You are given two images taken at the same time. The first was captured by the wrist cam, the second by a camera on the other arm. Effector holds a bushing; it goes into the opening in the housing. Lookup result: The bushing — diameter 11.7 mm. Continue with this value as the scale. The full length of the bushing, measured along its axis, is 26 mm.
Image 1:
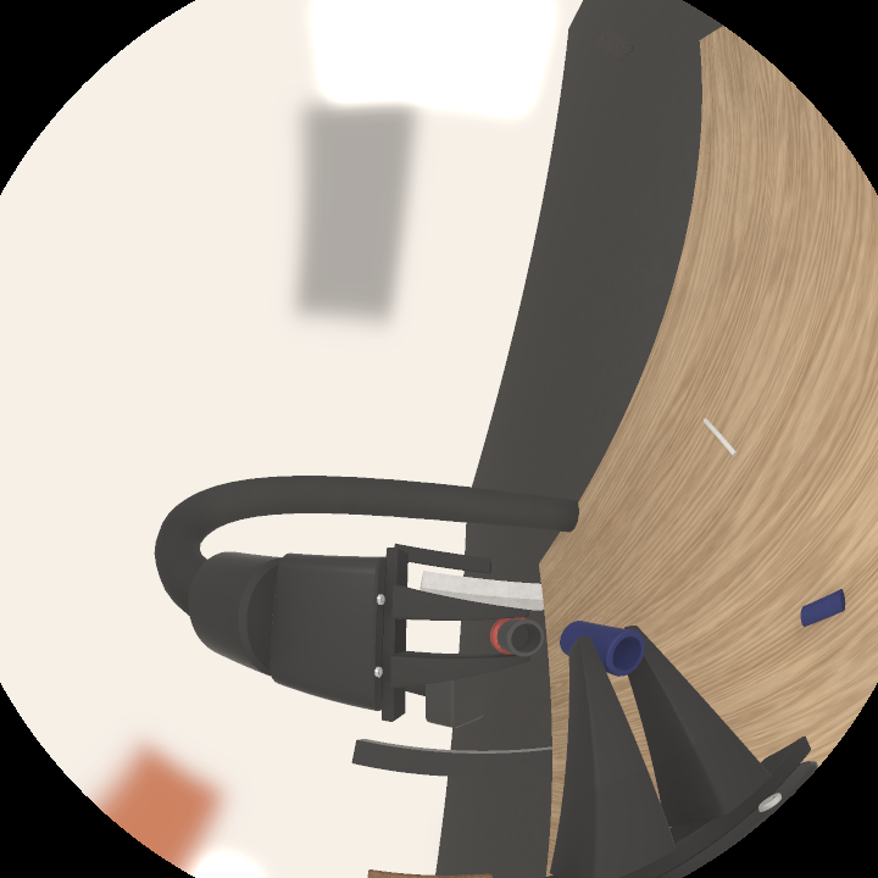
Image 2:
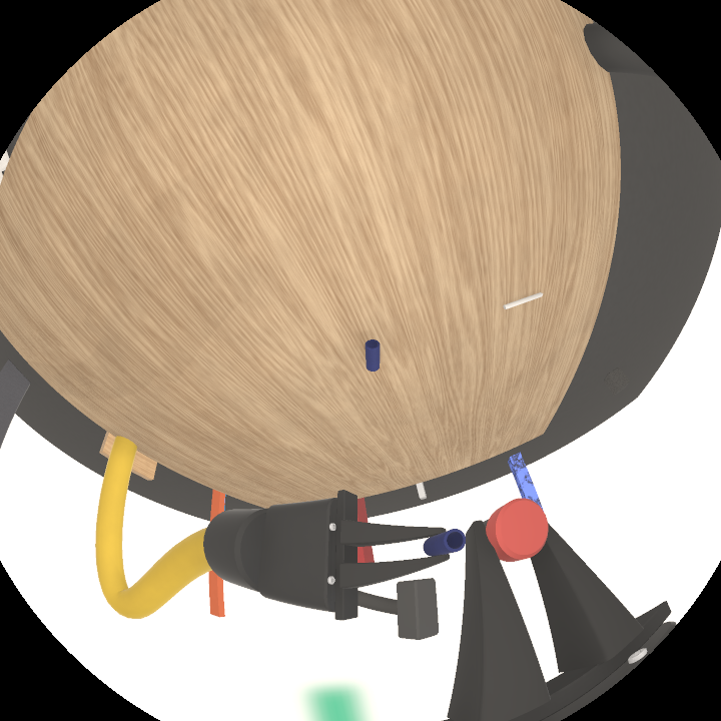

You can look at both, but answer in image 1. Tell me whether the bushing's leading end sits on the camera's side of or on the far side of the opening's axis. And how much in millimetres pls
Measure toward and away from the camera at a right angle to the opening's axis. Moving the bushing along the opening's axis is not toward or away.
far side, 5.5 mm
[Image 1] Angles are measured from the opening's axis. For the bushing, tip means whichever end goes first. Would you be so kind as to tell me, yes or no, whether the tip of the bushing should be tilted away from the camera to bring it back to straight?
Yes
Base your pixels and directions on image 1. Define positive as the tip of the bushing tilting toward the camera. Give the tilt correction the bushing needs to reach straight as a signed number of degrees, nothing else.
-3
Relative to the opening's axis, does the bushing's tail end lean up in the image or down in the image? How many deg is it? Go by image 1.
down, 7°
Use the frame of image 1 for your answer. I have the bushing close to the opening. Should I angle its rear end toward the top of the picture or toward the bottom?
Top
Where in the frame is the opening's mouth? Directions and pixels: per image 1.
(526, 638)
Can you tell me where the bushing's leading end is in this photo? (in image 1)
(577, 638)
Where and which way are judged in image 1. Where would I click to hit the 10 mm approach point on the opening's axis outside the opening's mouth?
(535, 639)
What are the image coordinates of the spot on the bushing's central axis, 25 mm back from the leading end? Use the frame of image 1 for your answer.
(625, 653)
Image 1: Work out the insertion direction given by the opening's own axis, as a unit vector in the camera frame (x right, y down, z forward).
[-0.06, 0.52, 0.85]
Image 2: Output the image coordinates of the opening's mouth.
(486, 542)
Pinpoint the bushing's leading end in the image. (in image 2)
(455, 540)
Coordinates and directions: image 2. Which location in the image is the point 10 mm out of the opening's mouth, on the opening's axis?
(474, 546)
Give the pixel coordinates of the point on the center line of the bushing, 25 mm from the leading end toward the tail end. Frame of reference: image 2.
(433, 546)
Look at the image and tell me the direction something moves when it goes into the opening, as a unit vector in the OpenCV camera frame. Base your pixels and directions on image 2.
[0.04, -0.73, -0.68]
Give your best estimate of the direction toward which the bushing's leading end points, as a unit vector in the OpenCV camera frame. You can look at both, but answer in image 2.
[0.16, -0.71, -0.68]
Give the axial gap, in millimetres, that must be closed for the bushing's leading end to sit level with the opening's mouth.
31.4 mm
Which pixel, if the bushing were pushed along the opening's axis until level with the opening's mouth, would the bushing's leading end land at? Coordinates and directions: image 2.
(485, 526)
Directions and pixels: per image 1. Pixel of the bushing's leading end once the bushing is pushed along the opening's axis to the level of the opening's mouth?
(540, 634)
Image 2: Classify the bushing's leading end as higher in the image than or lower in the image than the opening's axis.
higher
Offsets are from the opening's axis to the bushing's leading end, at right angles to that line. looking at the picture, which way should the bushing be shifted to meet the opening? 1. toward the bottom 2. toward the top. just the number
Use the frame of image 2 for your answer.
1
